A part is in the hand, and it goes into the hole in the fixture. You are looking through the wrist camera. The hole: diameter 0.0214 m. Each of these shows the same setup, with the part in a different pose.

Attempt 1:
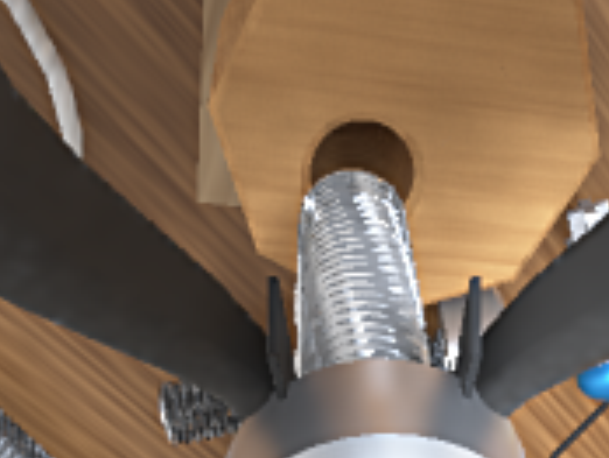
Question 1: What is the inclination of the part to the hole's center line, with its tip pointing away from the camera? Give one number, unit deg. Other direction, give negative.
0
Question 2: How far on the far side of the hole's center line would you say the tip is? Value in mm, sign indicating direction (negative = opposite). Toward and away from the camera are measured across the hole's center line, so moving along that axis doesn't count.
-3
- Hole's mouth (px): (362, 178)

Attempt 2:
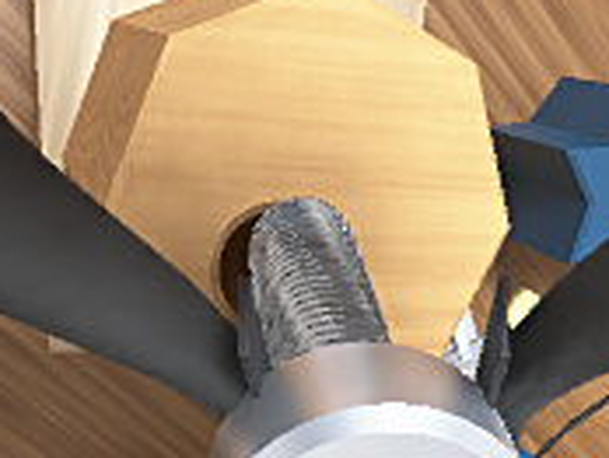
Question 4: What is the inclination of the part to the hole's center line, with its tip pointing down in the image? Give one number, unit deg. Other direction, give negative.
-7
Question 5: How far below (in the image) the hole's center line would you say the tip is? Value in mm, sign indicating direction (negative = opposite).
-4
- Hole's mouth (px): (276, 273)

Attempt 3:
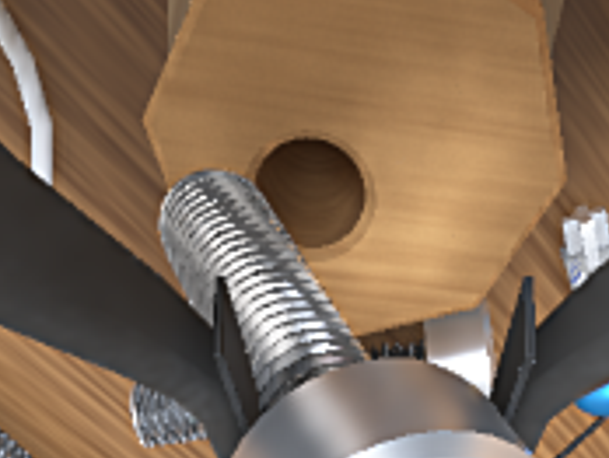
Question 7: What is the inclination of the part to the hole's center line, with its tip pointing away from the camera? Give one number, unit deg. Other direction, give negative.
5
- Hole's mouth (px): (309, 199)

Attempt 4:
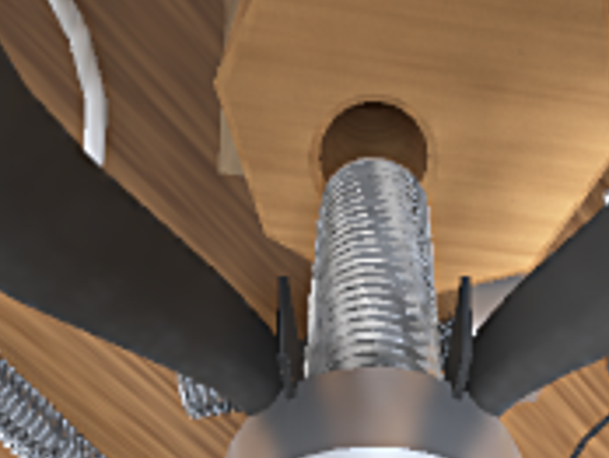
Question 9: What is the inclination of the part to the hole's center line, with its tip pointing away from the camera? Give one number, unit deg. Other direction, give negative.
0
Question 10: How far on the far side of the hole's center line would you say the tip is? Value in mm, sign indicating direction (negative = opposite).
0
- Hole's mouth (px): (373, 162)

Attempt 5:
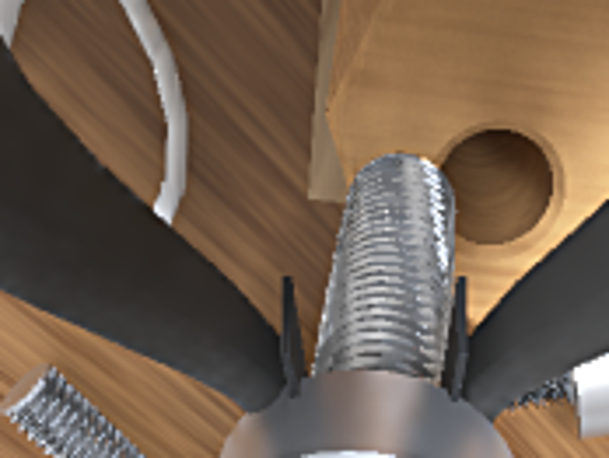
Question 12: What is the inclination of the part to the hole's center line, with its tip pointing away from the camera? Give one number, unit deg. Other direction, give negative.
0
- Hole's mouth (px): (494, 193)

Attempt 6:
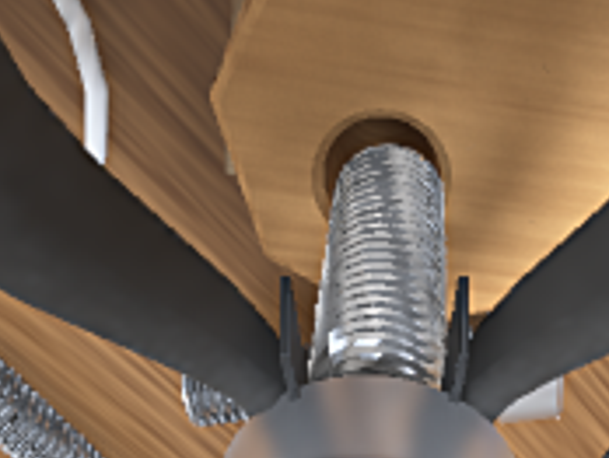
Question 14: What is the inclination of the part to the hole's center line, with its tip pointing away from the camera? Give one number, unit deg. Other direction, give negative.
0
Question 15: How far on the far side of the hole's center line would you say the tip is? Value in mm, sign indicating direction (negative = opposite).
1
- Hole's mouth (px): (381, 181)

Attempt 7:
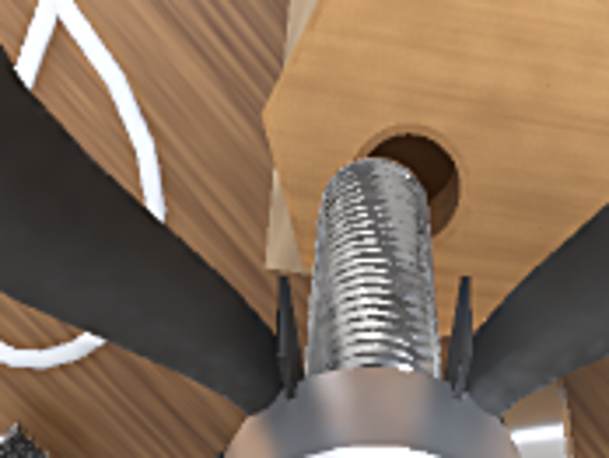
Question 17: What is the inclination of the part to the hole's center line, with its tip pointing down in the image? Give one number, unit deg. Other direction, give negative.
-15
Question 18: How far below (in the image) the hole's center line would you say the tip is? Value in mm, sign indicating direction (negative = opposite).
-1
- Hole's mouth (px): (408, 191)
